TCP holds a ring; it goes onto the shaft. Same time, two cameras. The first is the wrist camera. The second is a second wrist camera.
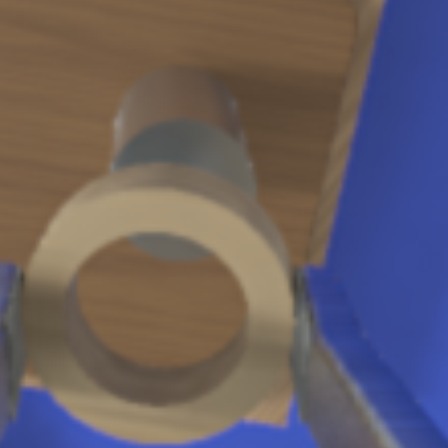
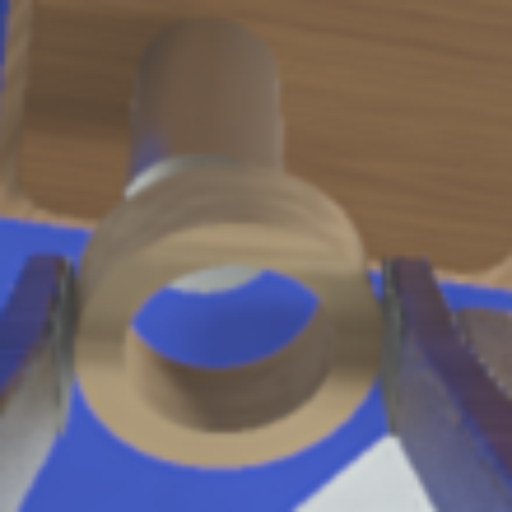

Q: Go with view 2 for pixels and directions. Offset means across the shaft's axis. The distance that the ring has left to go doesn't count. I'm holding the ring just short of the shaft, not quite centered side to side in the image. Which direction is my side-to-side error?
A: Rightward.
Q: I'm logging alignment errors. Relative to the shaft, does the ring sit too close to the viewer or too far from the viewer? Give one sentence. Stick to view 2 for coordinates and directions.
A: It sits too close to the viewer.
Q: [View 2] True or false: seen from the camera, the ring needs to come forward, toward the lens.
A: False
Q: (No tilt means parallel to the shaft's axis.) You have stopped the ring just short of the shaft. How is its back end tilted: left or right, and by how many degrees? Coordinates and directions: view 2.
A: Right, 5°
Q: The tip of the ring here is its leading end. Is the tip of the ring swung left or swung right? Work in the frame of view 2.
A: It's swung left.
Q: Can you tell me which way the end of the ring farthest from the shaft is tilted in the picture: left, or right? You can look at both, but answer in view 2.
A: Right
